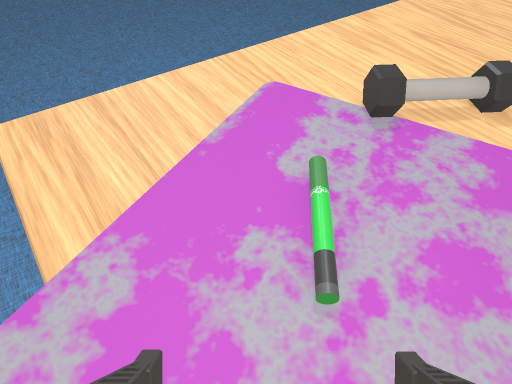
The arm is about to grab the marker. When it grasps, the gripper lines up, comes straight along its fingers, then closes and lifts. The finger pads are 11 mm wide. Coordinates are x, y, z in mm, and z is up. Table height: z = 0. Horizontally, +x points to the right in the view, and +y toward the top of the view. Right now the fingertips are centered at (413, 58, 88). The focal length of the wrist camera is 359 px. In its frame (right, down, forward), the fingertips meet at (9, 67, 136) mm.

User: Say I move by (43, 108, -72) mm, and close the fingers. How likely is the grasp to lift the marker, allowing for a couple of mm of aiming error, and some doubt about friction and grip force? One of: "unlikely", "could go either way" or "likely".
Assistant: could go either way

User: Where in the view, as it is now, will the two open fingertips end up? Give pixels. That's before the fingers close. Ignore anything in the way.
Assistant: (266, 245) and (385, 246)

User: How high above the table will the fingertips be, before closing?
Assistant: 16 mm
